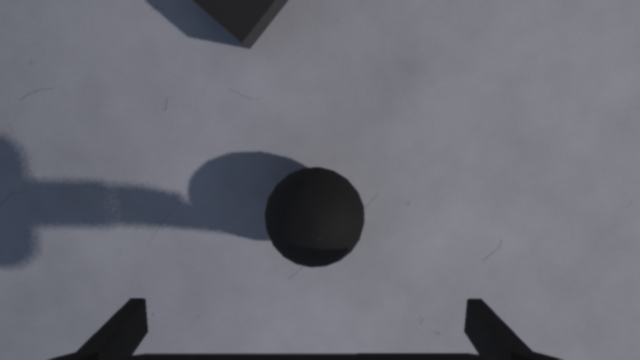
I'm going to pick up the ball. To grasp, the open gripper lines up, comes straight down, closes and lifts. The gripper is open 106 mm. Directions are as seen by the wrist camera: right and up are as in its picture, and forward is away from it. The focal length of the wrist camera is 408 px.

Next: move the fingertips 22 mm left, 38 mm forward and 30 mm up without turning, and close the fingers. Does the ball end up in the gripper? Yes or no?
Yes

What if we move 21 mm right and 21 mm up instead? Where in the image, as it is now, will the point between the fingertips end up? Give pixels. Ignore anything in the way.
(370, 251)

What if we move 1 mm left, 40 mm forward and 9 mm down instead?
(309, 305)
